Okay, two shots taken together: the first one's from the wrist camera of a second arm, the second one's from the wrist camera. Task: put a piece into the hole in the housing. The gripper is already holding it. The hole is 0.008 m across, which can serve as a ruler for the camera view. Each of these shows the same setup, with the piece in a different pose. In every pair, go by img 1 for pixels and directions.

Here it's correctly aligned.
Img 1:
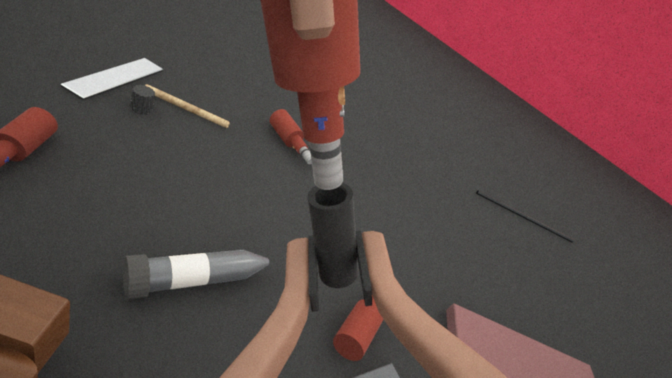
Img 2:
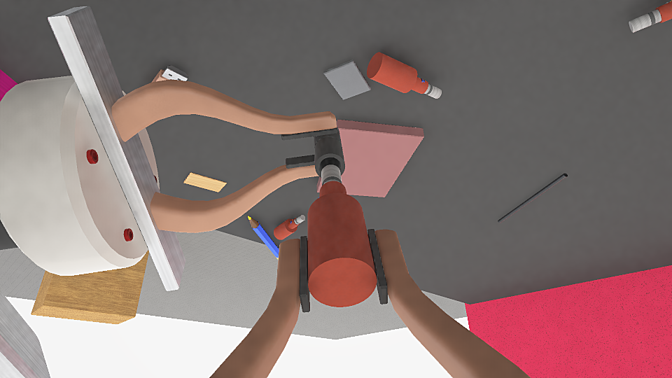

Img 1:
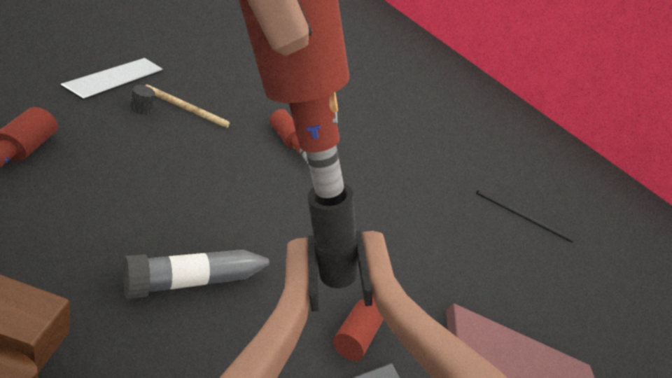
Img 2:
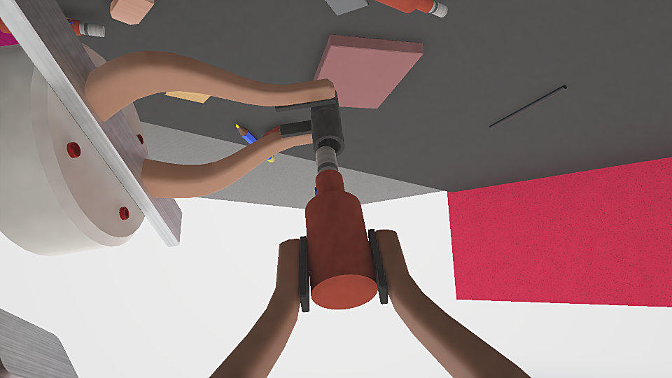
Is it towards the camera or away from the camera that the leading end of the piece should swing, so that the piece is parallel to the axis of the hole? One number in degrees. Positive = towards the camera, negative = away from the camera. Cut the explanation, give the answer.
-1.5

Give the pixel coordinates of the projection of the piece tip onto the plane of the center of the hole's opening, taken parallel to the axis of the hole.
(330, 198)

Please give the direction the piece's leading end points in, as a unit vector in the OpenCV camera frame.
[0.17, 0.79, 0.58]

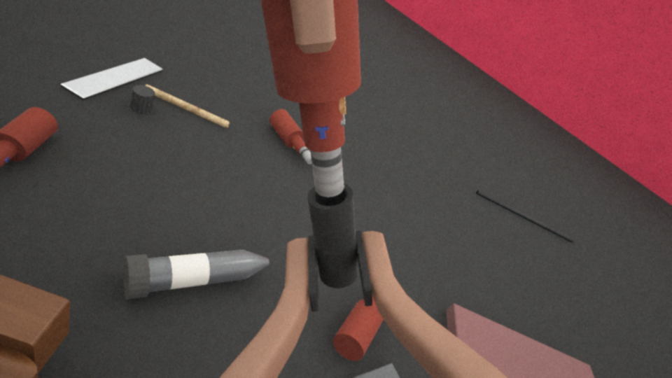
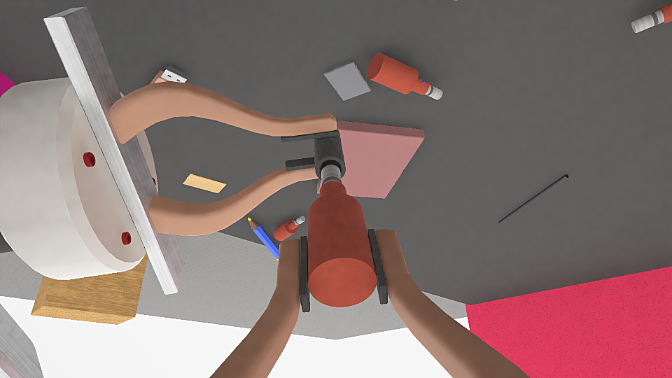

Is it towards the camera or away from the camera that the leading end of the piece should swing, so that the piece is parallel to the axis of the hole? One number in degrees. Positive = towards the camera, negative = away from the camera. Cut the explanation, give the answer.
0.0

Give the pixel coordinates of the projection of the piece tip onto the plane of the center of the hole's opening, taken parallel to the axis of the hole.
(330, 194)

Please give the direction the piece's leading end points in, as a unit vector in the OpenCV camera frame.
[0.08, 0.79, 0.61]

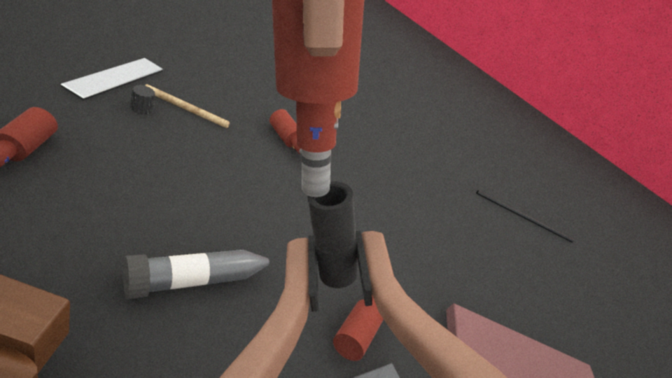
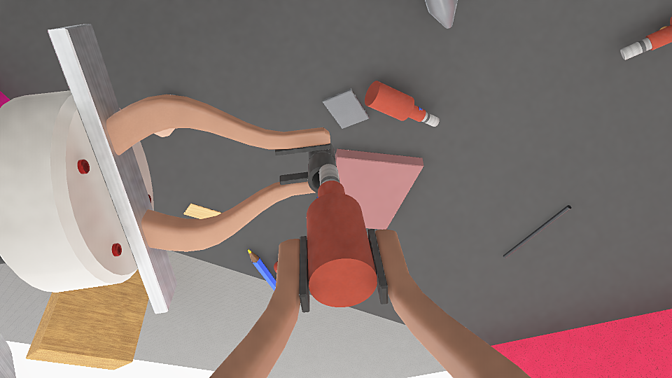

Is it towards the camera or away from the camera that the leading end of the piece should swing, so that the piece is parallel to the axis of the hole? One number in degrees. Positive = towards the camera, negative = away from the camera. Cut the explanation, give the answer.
-1.0

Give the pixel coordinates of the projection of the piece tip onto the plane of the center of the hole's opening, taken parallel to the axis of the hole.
(315, 190)

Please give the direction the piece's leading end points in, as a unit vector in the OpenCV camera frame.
[-0.03, 0.81, 0.59]

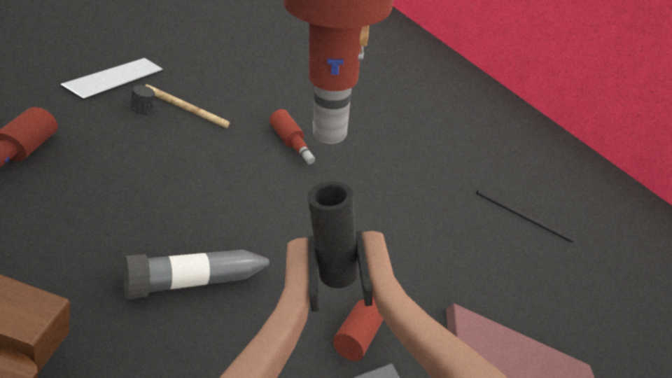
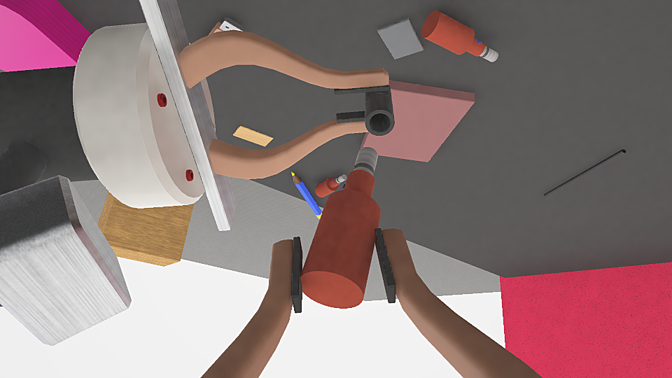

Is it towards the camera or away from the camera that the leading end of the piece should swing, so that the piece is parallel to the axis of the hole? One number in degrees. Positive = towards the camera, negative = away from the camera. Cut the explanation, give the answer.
10.7

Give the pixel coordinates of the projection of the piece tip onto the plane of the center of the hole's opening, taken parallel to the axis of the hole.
(337, 206)

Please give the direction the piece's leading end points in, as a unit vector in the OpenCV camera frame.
[-0.05, 0.67, 0.74]

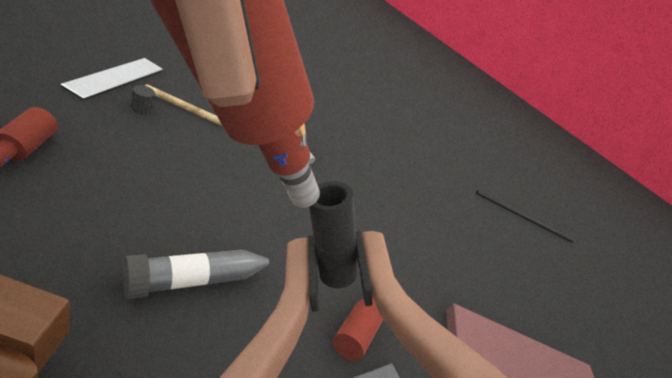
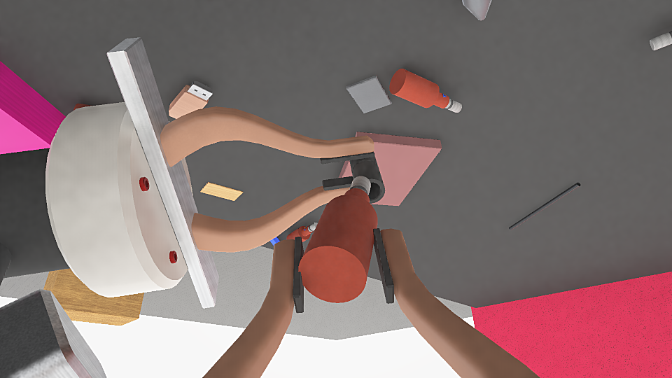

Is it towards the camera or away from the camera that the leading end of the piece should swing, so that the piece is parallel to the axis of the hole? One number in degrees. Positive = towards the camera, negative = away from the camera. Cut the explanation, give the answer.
13.8

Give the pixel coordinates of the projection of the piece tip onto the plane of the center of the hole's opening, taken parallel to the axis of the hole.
(307, 206)

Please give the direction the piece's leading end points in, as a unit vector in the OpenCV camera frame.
[0.21, 0.60, 0.77]
